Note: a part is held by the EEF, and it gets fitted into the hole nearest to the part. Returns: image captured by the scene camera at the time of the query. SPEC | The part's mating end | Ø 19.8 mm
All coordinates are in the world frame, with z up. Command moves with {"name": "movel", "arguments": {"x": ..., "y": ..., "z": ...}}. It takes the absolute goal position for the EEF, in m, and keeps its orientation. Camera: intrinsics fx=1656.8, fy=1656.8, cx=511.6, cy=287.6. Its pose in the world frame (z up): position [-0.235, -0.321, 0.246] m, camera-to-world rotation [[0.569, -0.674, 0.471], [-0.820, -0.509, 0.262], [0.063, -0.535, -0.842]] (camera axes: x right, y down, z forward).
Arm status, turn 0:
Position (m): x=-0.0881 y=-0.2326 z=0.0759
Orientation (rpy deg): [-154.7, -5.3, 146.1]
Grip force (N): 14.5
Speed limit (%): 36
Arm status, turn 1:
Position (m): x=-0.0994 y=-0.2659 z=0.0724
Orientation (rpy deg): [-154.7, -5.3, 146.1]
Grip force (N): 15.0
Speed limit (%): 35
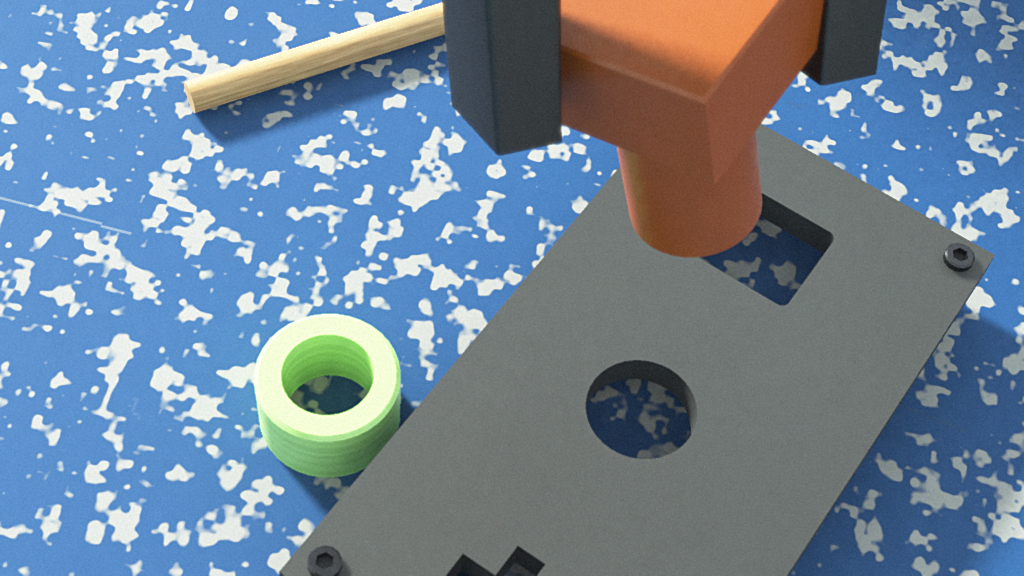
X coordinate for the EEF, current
-0.0994 m
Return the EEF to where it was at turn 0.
{"name": "movel", "arguments": {"x": -0.0881, "y": -0.2326, "z": 0.0759}}
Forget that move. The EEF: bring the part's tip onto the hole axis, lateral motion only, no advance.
{"name": "movel", "arguments": {"x": -0.0992, "y": -0.2660, "z": 0.0724}}
